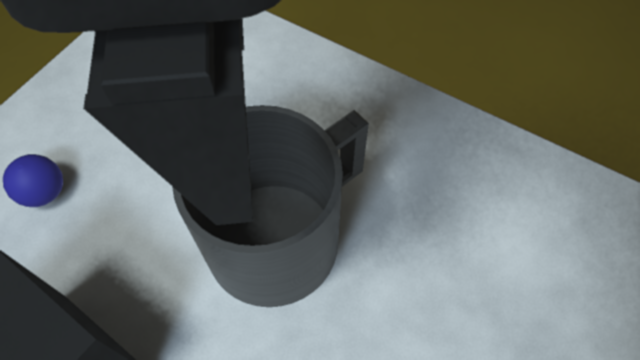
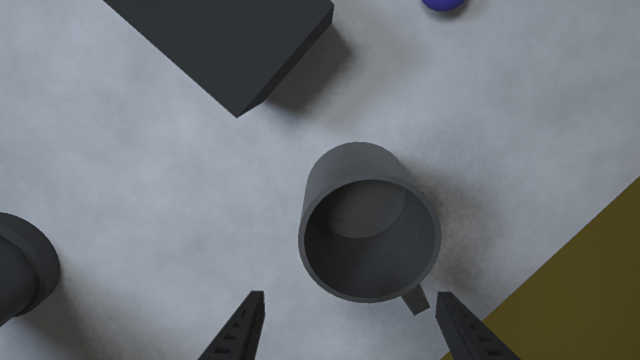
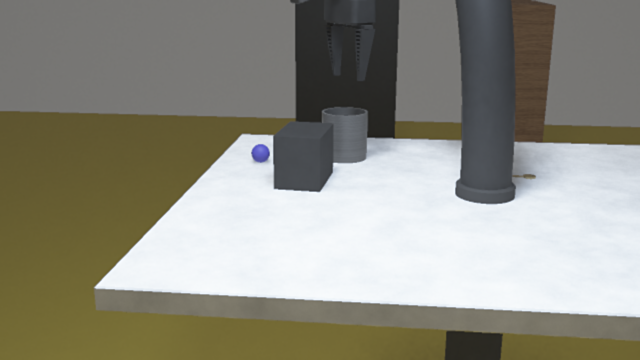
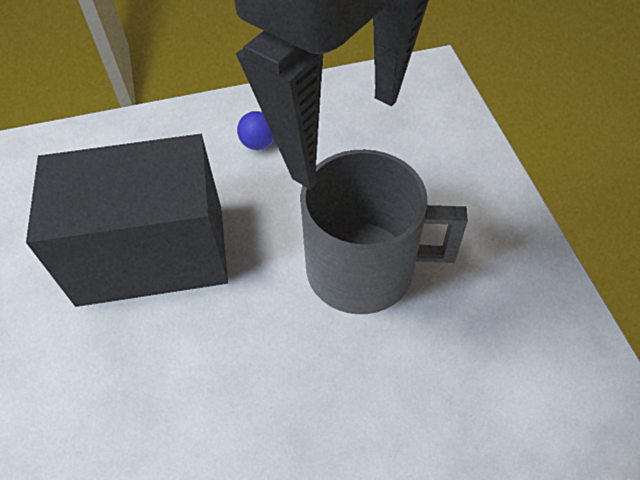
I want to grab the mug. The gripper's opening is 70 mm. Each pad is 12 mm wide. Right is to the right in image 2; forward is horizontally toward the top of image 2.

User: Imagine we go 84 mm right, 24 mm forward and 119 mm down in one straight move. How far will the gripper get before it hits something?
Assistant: About 124 mm
